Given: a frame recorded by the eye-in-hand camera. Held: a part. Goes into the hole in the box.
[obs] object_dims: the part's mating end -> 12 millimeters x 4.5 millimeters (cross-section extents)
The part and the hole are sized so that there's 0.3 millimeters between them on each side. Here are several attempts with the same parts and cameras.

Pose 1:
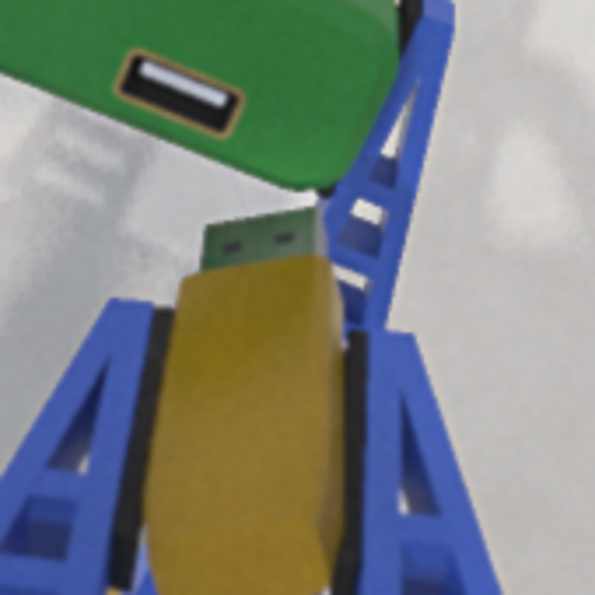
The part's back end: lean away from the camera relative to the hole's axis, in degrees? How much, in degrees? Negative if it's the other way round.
2.4

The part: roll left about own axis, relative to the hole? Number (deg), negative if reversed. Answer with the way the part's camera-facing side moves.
35.6

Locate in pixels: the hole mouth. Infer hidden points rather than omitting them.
(179, 93)

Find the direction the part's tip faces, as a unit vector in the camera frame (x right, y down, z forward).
[0.06, -0.35, 0.93]

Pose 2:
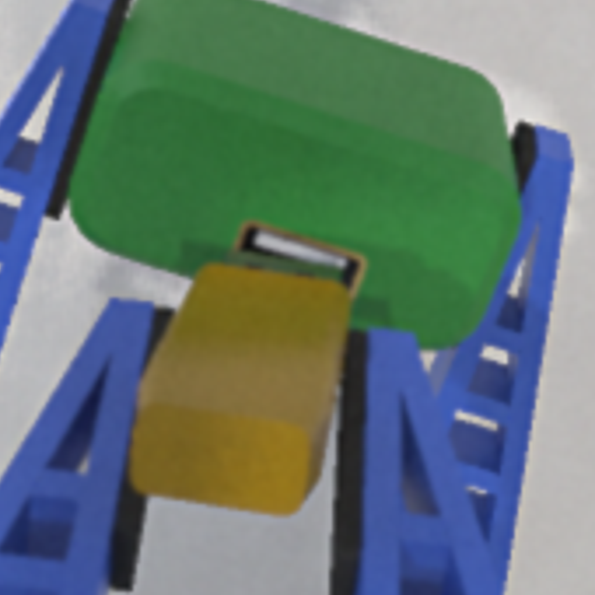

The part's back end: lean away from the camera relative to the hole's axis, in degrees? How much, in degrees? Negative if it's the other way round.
-12.6

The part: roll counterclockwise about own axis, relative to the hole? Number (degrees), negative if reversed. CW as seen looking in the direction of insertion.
12.4

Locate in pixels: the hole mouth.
(297, 262)

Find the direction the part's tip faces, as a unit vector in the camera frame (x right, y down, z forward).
[0.12, -0.08, 0.99]

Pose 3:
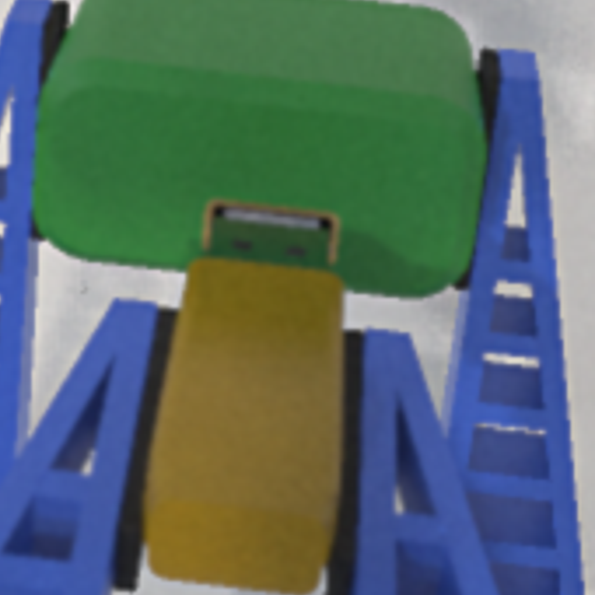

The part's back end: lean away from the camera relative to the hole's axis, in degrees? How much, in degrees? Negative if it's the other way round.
0.0

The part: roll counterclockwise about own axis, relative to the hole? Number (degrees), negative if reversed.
0.0

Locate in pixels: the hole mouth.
(270, 233)

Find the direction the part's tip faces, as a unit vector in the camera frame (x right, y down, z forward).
[0.07, -0.30, 0.95]

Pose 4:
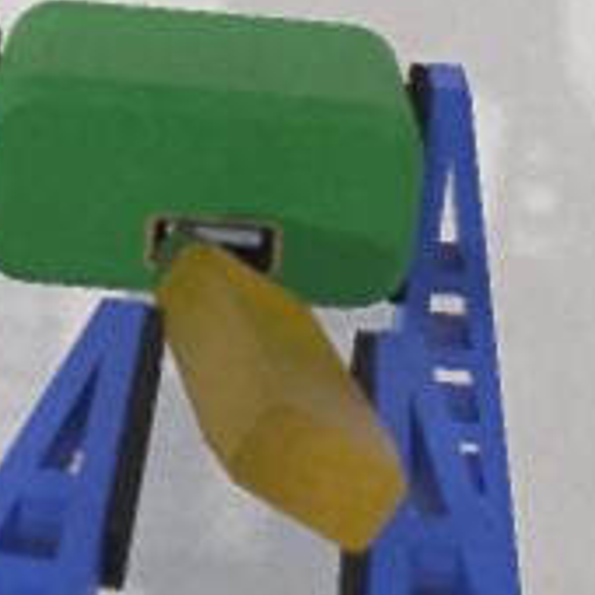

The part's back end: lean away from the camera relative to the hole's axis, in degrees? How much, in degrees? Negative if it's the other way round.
-6.6

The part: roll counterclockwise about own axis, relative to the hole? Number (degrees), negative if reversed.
-30.4

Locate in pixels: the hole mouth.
(213, 246)

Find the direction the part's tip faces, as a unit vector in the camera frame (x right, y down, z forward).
[-0.17, -0.14, 0.98]

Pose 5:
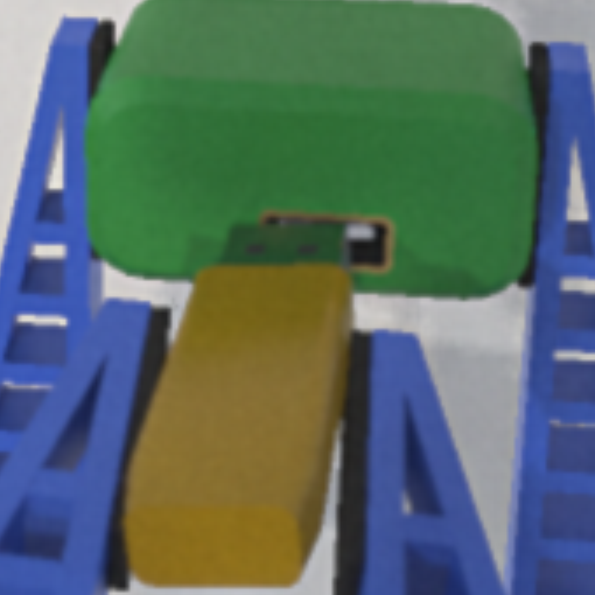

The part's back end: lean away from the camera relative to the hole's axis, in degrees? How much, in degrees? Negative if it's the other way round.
0.3

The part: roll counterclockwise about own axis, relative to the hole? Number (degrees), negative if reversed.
6.8

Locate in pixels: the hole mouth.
(325, 241)

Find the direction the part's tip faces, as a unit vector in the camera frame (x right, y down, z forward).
[0.15, -0.30, 0.94]

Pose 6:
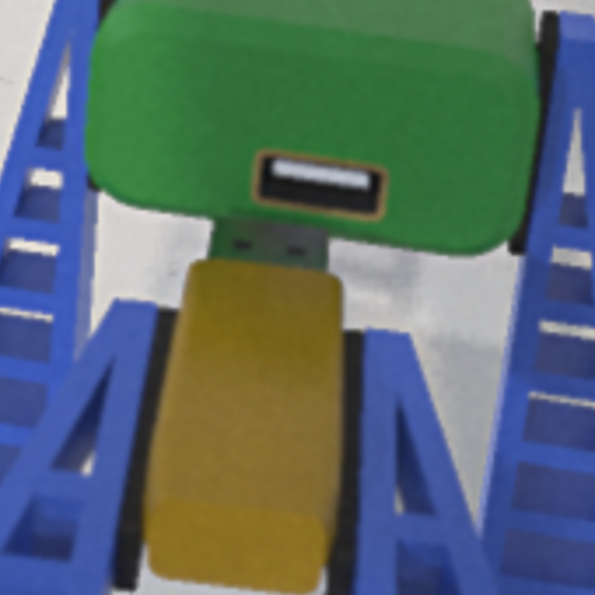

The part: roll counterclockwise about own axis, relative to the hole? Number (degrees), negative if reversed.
0.0

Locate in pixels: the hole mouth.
(319, 185)

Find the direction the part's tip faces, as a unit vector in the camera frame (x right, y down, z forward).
[0.07, -0.30, 0.95]

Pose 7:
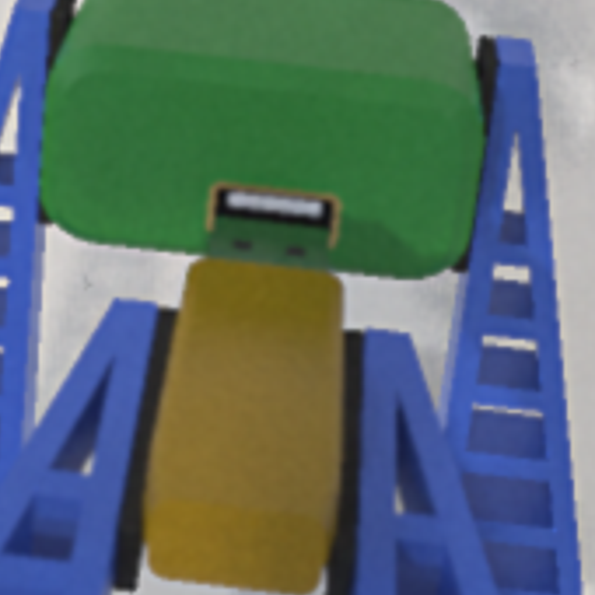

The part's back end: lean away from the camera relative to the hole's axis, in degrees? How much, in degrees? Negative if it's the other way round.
0.2

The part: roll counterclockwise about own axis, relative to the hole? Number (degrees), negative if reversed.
0.0

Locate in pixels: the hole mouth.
(273, 215)

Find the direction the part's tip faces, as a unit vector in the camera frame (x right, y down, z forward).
[0.07, -0.30, 0.95]

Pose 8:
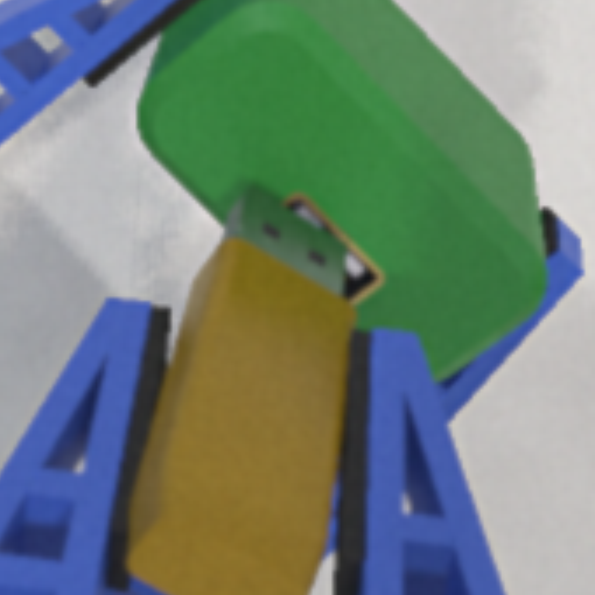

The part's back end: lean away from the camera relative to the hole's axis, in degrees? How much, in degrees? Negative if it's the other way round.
3.5

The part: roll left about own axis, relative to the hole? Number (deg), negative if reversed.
15.7

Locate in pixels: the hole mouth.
(321, 251)

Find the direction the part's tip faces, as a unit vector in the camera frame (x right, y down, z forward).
[0.14, -0.39, 0.91]
